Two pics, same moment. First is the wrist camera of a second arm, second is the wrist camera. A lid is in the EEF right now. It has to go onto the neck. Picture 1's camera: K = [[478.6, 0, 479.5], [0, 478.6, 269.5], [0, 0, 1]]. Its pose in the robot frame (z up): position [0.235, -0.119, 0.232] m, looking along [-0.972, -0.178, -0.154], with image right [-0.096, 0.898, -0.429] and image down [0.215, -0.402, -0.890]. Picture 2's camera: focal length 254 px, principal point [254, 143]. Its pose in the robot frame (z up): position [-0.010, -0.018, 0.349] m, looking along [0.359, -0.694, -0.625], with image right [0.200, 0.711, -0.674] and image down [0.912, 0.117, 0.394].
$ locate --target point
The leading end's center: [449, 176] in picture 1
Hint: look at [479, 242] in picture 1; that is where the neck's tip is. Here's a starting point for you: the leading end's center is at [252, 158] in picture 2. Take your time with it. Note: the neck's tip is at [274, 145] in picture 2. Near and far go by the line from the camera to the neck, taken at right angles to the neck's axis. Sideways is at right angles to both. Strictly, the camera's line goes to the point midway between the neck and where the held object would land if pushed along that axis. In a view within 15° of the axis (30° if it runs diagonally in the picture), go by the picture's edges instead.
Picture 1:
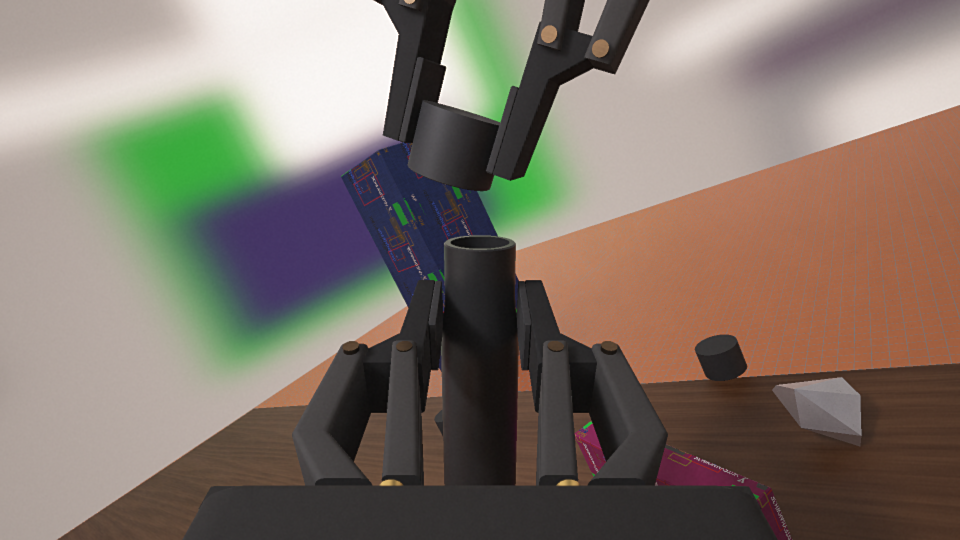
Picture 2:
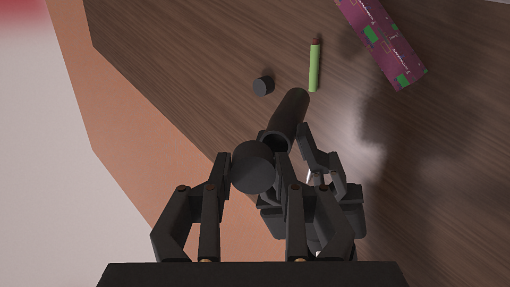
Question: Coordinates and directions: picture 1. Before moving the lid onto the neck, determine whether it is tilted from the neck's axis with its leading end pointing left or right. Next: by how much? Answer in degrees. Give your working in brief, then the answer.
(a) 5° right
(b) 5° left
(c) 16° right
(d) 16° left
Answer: Leading end at [449, 176]
20 mm back along its center line: [464, 119]
If it were straight, that would be at [448, 117]
The difference has a component of 16.4 px right
At about 2.95 px/mm, that's 16.4 / 2.95 = 5.6 mm
Its back end leans asin(5.6 / 20) = 16° that way, so its leading end points left
=> d

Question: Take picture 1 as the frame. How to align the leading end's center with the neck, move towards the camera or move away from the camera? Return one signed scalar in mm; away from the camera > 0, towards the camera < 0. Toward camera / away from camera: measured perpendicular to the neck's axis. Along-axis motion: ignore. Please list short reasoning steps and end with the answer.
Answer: Picture 1: leading end at [449, 176], neck at [479, 242]
Picture 2: leading end at [252, 158], neck at [274, 145]
Let g be the gap along the axis, d the offset away from picture 1's camera, and s the offset to the right in picture 1
s ≈ -10.7 mm
In picture 1 it looks 22.9 mm out along the axis: 0.98 g + 0.21 d + 0.01 s = 22.9
In picture 2 it looks 15.2 mm out along the axis: 0.51 g - 0.65 d - 0.56 s = 15.2
Solving: g = 22.7 mm, d = 3.6 mm
=> -3.6

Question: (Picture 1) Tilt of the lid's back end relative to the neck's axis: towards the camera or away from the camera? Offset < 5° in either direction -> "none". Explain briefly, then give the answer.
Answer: If it were straight, the lid would be seen about 86° from end-on
It's seen about 79° from end-on
Its back end leans 86 - 79 = 7° towards the camera, so its leading end points away from the camera
=> Towards

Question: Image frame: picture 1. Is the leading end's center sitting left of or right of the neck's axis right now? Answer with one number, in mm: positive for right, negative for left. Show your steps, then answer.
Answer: Leading end at [449, 176], neck at [479, 242]
Gap along the axis ≈ 22.7 mm
Pushed straight on, it lands at [450, 240]
Its miss has a component of 29.5 px left
Scale that way ≈ 2.77 px/mm
Offset = 29.5 / 2.77 = 10.6 mm
=> -10.6
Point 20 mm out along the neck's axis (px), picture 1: [479, 185]
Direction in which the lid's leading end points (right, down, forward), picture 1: [-0.28, 0.90, 0.34]
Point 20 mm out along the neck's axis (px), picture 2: [268, 158]
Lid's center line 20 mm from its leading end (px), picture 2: [252, 174]
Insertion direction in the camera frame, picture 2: [0.29, -0.45, 0.85]
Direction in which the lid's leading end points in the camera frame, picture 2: [-0.01, -0.47, 0.88]
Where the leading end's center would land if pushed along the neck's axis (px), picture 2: [261, 144]
